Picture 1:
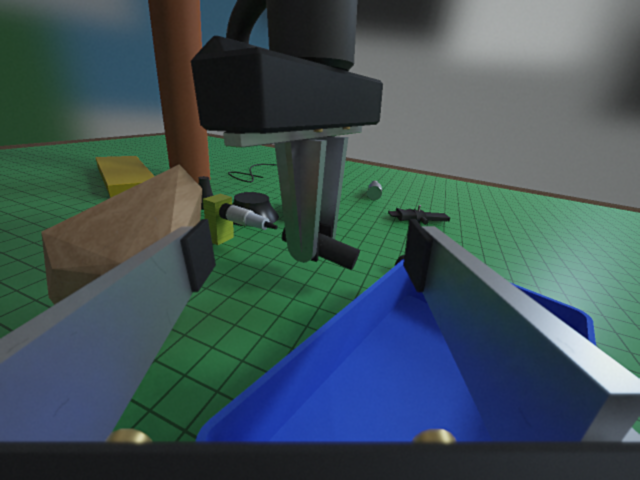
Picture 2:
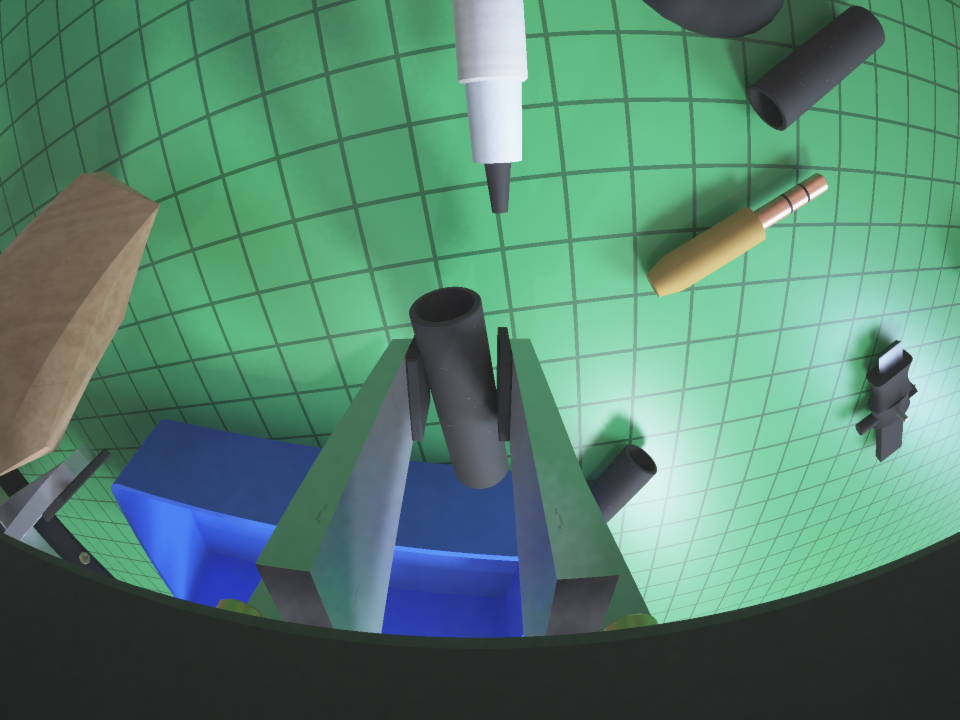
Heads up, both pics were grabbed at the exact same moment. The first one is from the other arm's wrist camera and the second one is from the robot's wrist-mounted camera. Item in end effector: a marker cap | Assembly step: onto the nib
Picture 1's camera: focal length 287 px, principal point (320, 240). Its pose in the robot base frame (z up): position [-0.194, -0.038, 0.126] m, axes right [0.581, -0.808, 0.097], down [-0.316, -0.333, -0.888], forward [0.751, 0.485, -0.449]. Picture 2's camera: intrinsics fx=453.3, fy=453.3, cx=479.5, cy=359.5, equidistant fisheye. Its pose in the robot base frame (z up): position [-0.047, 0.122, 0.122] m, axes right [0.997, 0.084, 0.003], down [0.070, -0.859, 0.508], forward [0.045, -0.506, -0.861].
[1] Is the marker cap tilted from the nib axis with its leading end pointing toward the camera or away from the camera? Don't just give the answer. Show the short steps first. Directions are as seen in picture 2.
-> Leading end at (444, 304)
50 mm back along its center line: (479, 458)
If it were straight, that would be at (464, 478)
The difference has a component of 17.1 px away from the camera
At about 2.54 px/mm, that's 17.1 / 2.54 = 6.7 mm
Its rear end leans asin(6.7 / 50) = 8° that way, so its leading end points toward the camera
So: toward

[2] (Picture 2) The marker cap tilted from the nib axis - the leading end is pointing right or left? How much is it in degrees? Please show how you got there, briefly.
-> Leading end at (444, 304)
50 mm back along its center line: (479, 458)
If it were straight, that would be at (464, 478)
The difference has a component of 16.2 px right
At about 3.68 px/mm, that's 16.2 / 3.68 = 4.4 mm
Its rear end leans asin(4.4 / 50) = 5° that way, so its leading end points left
So: 5° left

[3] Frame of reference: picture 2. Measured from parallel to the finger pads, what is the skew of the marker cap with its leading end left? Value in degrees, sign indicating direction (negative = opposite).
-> +8

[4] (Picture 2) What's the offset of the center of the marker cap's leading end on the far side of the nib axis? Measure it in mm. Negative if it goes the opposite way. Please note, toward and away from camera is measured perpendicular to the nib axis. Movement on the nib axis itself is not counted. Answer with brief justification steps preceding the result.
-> Picture 2: leading end at (444, 304), nib at (500, 211)
Picture 1: leading end at (286, 231), nib at (276, 227)
Let g be the gap along the axis, d the offset away from picture 2's camera, and s the offset to the right in picture 2
s ≈ -12.7 mm
In picture 2 it looks 18.4 mm out along the axis: 0.98 g - 0.21 d - 0.01 s = 18.4
In picture 1 it looks 0.1 mm across the axis (down is positive): 0.89 d - 0.46 s = 0.1
Solving: g = 17.3 mm, d = -6.5 mm
So: -6.5
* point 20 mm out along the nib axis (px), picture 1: (298, 234)
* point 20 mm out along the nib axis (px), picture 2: (504, 300)
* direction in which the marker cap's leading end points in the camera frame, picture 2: [-0.14, -0.77, -0.62]
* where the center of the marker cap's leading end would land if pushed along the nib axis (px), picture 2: (436, 223)
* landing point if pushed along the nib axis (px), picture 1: (267, 224)
